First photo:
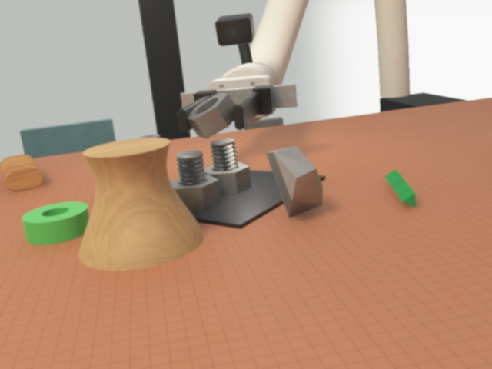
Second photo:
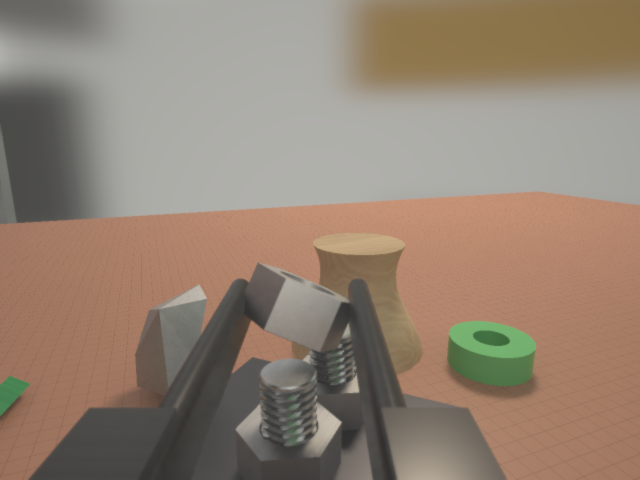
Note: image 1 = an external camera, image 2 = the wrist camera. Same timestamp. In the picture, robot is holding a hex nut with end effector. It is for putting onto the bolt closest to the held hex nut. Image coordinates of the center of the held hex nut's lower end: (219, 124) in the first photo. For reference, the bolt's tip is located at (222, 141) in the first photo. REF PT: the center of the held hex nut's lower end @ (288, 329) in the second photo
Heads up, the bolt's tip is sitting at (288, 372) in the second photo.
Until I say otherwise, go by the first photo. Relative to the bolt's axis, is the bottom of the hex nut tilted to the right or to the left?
right
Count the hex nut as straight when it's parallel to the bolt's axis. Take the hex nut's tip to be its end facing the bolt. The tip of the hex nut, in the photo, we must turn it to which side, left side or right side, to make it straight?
left
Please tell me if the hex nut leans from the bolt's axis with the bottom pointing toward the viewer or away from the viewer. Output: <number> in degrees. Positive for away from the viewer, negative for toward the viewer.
+9
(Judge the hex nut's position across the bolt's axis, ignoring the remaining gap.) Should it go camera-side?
No.
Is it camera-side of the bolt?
Yes.
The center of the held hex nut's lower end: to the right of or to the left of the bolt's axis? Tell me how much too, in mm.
left, 1.2 mm
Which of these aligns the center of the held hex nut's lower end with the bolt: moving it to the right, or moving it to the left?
right
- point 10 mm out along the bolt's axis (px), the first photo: (221, 130)
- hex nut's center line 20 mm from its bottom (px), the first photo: (206, 106)
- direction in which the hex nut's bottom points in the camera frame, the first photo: [0.52, 0.77, 0.38]
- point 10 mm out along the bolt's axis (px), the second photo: (287, 349)
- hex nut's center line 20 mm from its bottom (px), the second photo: (307, 284)
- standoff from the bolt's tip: 16.2 mm
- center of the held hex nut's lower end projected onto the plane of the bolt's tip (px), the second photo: (288, 365)
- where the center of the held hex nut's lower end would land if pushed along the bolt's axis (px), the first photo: (221, 142)
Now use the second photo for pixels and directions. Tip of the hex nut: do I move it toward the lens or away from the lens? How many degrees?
Away from the lens, 13°
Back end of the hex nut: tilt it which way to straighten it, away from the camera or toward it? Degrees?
Toward the camera, 13°
